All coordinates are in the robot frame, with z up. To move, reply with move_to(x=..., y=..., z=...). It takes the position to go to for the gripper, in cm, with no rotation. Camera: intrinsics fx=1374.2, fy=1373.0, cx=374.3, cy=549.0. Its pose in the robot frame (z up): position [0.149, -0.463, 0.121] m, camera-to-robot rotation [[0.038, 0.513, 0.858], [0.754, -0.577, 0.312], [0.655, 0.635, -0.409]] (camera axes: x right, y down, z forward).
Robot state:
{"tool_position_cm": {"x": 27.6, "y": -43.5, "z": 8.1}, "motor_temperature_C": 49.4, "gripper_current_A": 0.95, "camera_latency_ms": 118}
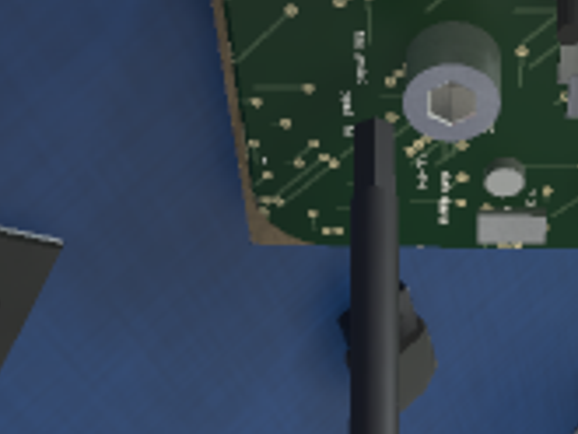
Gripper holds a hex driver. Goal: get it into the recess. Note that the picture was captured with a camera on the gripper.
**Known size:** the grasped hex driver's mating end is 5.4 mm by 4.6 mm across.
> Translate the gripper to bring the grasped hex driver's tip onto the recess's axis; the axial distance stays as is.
move_to(x=27.6, y=-42.9, z=8.7)

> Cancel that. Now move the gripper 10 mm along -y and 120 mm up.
move_to(x=27.6, y=-44.5, z=20.1)
